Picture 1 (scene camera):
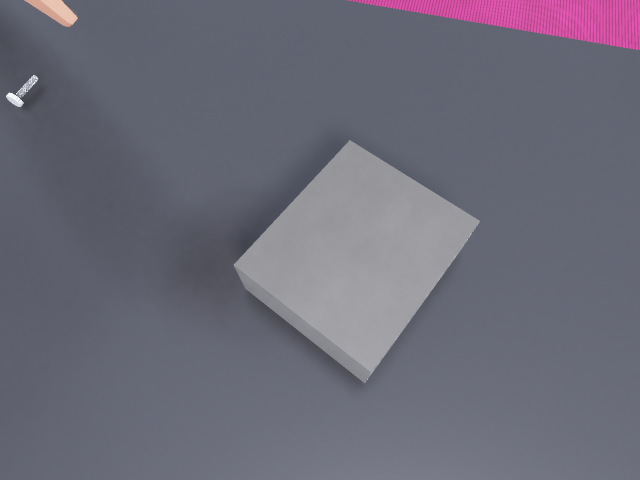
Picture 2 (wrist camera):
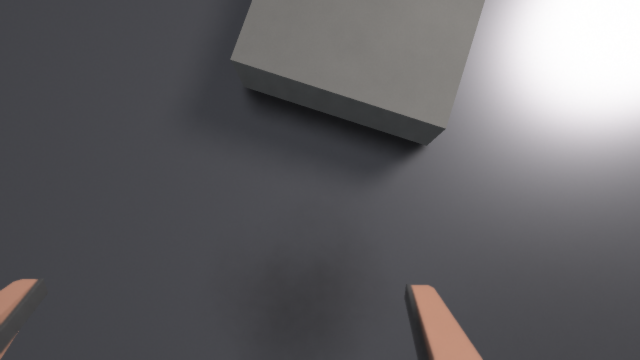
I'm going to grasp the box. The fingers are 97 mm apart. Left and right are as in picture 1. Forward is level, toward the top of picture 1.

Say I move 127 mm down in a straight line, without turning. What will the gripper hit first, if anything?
Nothing
